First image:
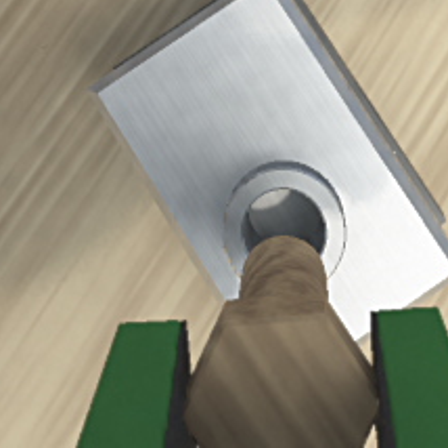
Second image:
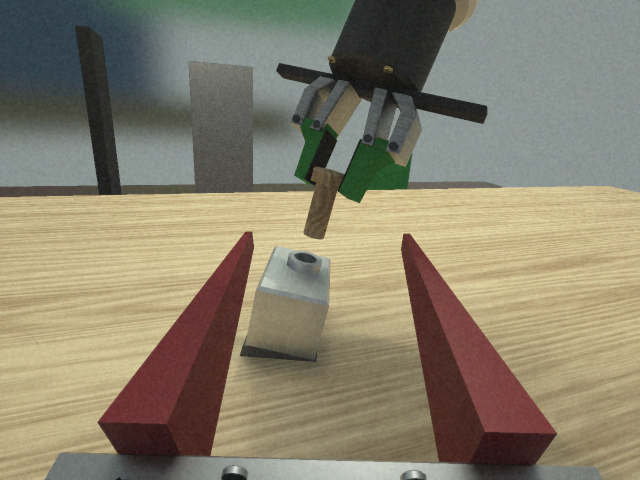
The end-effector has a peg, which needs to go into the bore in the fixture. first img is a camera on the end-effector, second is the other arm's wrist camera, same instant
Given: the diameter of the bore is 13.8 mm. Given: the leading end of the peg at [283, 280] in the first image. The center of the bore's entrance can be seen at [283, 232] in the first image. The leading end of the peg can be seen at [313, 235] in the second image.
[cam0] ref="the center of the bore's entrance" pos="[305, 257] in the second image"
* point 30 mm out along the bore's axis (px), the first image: [281, 291]
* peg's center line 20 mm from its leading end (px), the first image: [282, 336]
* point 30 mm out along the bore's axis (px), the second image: [316, 211]
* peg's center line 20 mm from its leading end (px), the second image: [322, 203]
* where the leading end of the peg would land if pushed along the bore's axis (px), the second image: [308, 256]
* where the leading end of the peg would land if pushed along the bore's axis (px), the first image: [284, 253]

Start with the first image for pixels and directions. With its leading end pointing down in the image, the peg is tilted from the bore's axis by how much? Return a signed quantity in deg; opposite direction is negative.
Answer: -3

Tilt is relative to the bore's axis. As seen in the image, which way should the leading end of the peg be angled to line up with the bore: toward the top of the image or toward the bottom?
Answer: bottom

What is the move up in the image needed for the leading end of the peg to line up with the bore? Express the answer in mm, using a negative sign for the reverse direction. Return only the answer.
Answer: 3.3

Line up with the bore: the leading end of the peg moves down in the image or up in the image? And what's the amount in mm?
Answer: 3.3 mm up

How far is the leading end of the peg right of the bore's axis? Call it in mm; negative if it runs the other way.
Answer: 0.2
